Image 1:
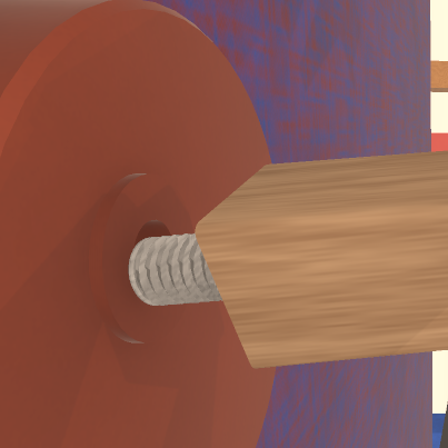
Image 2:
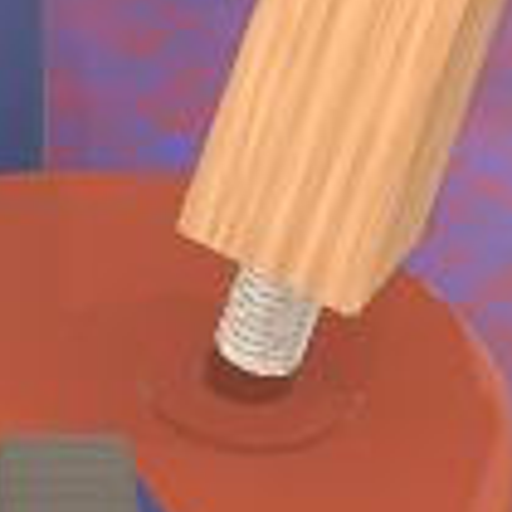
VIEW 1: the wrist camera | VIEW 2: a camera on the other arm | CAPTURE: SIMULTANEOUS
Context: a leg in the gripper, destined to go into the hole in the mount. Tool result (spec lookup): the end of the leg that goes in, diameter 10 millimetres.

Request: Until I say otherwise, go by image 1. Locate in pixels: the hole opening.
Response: (155, 258)

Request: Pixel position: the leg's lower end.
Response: (152, 271)

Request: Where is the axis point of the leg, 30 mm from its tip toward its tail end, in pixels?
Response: (356, 253)

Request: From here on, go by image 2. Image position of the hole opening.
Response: (248, 372)

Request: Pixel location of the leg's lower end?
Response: (257, 349)

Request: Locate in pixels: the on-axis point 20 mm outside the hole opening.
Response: (264, 225)

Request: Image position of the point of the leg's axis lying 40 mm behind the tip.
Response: (366, 46)

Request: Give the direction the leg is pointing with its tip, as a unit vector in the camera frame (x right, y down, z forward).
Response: [-0.21, 0.80, 0.56]

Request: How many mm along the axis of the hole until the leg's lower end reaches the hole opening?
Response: 1.0 mm

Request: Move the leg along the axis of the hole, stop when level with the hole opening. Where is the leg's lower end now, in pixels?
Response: (257, 356)

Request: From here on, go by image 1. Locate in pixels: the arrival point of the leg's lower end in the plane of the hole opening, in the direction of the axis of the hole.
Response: (145, 271)

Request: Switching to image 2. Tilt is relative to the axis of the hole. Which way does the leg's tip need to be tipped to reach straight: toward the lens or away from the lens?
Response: Away from the lens, by 2°.

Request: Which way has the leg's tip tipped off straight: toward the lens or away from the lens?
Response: Toward the lens, by 2°.

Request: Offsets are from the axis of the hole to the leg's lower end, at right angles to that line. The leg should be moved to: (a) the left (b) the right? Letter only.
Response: a

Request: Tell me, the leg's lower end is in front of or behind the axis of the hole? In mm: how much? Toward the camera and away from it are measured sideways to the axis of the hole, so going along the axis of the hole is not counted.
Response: Behind, 3.0 mm

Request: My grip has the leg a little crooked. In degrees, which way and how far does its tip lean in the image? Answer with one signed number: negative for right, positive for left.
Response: 11°

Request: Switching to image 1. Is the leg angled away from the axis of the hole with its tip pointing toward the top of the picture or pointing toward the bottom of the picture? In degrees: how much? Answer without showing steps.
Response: Down, 5°

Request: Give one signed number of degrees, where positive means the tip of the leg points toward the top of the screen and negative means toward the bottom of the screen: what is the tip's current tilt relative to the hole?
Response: -5
